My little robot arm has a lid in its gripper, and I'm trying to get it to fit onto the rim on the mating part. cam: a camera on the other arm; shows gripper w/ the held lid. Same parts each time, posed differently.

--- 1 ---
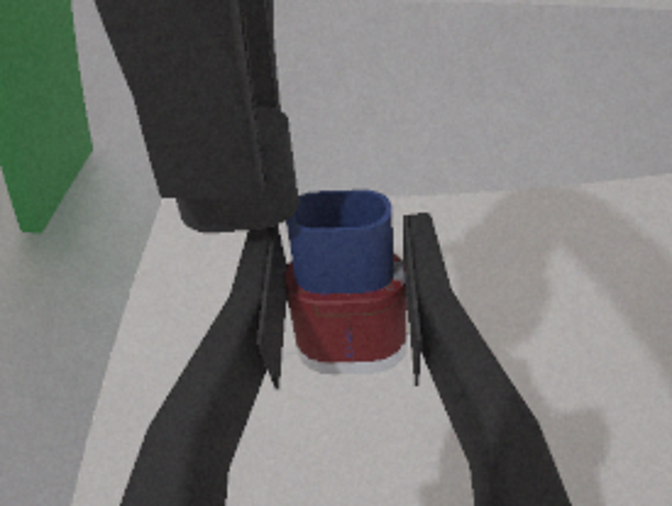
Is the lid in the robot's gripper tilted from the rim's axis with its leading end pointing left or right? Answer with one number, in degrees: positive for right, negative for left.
0
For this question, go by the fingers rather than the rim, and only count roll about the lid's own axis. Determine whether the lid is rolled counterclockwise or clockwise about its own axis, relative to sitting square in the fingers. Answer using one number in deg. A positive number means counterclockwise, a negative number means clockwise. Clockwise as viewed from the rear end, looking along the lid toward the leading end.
9
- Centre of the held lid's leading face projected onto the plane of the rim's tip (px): (240, 209)

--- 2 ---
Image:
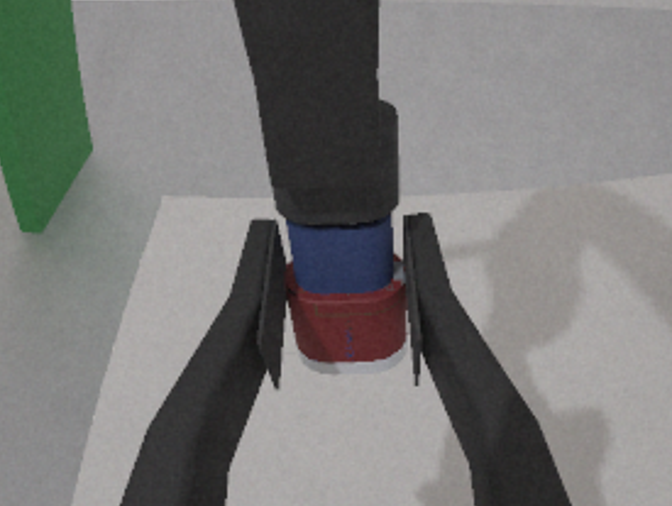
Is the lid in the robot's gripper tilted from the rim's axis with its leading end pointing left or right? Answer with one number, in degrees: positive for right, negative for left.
0
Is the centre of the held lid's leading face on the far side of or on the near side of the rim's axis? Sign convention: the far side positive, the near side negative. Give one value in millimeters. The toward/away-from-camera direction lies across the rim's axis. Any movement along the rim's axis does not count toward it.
0.0
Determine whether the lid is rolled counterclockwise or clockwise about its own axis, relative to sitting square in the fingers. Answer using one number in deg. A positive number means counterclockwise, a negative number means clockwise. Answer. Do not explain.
0
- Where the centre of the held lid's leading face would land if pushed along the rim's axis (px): (338, 209)

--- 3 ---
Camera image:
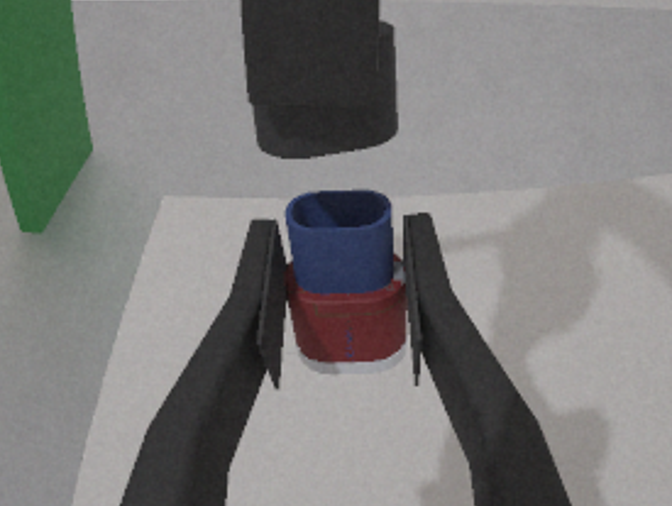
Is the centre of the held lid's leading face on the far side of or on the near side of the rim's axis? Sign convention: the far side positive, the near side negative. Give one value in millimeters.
-6.5
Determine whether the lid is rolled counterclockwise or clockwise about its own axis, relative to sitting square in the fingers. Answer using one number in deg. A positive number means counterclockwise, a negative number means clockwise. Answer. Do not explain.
16
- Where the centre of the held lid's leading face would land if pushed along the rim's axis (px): (336, 226)

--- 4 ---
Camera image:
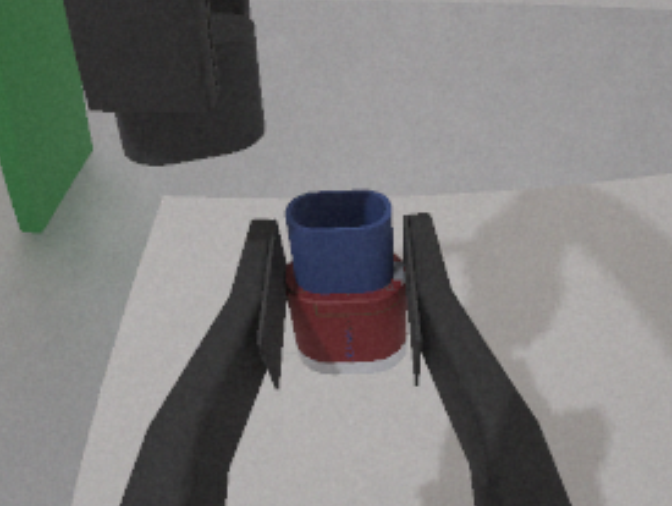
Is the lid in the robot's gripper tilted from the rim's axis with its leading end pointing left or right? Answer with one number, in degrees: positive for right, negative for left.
-1
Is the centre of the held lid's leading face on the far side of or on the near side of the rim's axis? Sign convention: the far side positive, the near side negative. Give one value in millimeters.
-7.0
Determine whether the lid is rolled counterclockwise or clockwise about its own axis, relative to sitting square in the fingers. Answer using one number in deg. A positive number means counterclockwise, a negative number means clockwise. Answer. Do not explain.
22
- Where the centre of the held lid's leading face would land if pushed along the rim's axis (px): (217, 244)

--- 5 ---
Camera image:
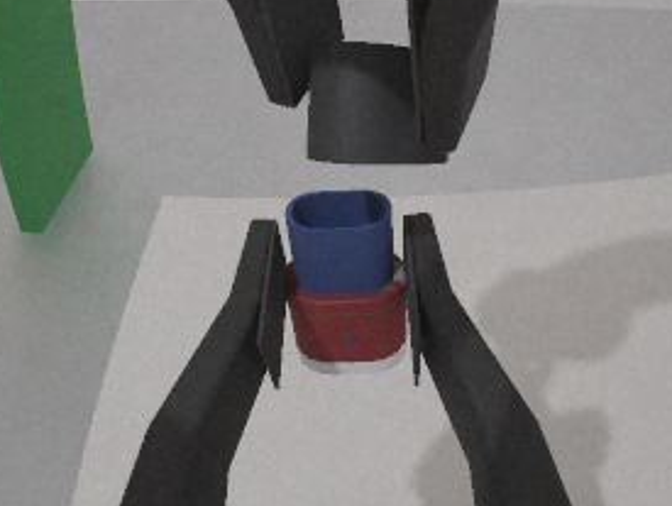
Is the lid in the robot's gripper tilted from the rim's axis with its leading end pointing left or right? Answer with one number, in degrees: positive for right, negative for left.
-6
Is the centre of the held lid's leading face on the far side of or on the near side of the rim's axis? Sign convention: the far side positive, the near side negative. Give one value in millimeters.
-13.7
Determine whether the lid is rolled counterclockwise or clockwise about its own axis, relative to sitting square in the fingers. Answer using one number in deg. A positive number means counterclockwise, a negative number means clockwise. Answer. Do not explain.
-35
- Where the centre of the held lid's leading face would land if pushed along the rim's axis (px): (382, 242)
